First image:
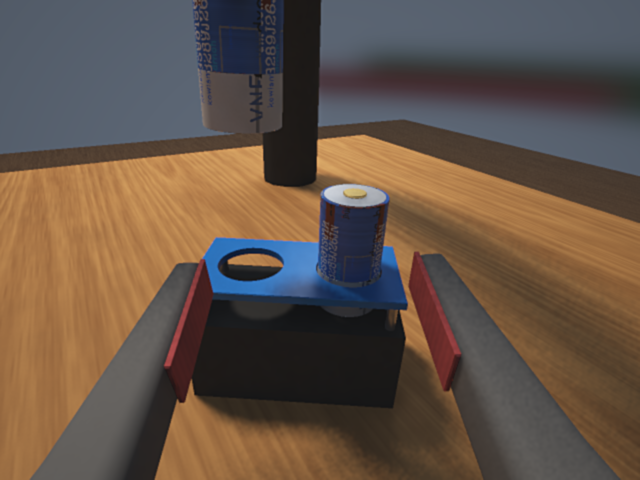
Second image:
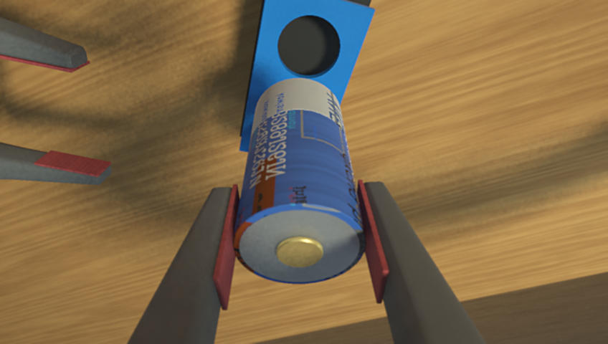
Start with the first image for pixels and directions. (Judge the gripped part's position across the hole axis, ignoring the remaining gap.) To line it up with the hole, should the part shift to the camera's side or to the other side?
the other side
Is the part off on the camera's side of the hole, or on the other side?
the camera's side
